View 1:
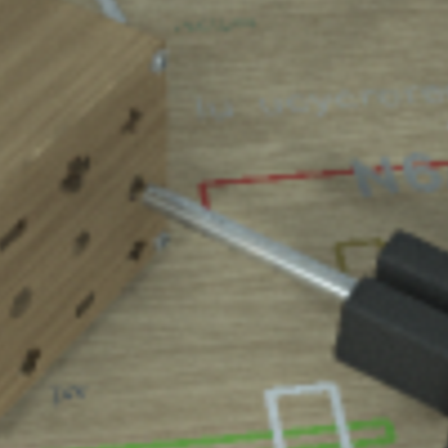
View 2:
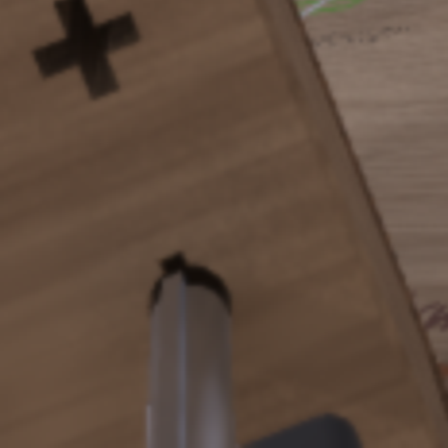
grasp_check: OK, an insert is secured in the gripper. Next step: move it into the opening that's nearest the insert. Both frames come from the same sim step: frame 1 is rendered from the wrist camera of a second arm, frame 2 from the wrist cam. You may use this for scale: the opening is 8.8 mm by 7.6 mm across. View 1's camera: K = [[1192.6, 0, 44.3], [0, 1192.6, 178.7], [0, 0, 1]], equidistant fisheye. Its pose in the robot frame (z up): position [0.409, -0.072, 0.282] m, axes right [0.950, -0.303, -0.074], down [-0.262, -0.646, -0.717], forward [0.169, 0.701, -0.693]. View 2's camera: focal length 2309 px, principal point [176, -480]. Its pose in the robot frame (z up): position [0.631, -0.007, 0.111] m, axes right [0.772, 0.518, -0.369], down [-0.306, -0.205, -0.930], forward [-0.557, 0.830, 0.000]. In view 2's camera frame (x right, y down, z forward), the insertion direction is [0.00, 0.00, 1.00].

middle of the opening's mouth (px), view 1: [135, 188]
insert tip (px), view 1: [148, 194]
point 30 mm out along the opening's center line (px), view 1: [224, 231]
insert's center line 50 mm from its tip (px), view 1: [300, 268]
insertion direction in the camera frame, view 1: [-0.78, -0.39, 0.49]
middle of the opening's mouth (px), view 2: [190, 306]
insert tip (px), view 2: [190, 323]
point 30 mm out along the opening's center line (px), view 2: [192, 434]
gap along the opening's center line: 4.3 mm
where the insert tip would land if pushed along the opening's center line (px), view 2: [189, 307]
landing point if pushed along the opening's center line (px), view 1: [135, 188]
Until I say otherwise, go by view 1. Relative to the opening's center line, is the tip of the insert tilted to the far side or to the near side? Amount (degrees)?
0 degrees
